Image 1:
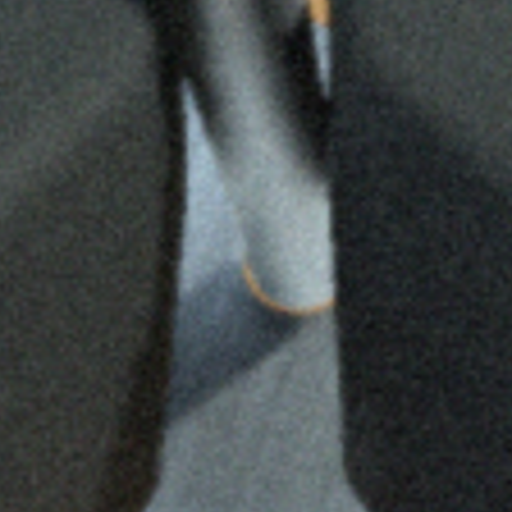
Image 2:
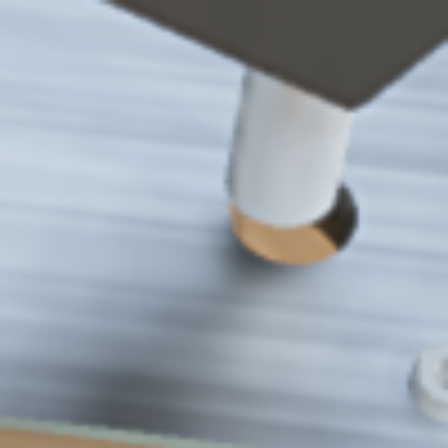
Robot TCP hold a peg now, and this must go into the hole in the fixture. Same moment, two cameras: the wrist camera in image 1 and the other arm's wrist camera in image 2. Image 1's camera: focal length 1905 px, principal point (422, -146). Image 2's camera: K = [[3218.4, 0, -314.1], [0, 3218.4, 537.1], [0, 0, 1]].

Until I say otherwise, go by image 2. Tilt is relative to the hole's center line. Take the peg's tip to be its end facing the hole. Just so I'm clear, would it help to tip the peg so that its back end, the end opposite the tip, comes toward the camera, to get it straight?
Yes

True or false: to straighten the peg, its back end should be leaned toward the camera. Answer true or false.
true

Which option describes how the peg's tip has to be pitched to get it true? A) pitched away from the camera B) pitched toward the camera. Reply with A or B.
A

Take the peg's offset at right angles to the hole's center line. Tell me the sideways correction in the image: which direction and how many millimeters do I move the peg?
Right, 1.0 mm

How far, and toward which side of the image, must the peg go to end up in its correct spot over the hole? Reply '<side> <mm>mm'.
right 1.0mm
